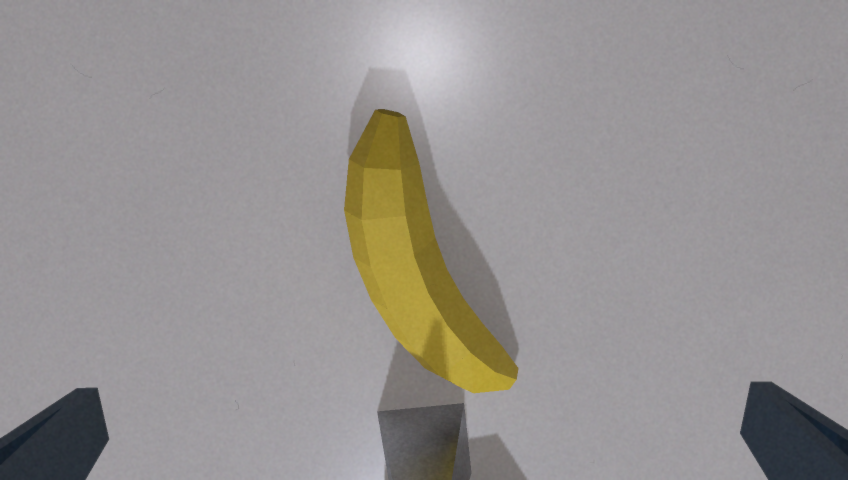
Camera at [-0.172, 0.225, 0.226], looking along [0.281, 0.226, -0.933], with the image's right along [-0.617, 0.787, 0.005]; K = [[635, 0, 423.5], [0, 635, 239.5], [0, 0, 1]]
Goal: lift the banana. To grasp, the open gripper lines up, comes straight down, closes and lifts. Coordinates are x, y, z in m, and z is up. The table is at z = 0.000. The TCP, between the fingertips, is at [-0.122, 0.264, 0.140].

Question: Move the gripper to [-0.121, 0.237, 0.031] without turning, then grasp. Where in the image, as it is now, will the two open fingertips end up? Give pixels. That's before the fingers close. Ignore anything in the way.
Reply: [187, 158] and [517, 156]

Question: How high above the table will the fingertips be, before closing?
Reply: 0.031 m

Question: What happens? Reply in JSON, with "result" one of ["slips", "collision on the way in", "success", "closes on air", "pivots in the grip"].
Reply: {"result": "closes on air"}

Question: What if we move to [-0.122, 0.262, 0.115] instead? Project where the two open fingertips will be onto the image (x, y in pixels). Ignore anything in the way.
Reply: [155, 330] and [678, 325]

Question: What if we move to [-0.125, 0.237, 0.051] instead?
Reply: [169, 163] and [537, 159]

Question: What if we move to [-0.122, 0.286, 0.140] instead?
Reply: [217, 479] and [829, 473]

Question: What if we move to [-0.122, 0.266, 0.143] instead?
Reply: [107, 432] and [763, 426]
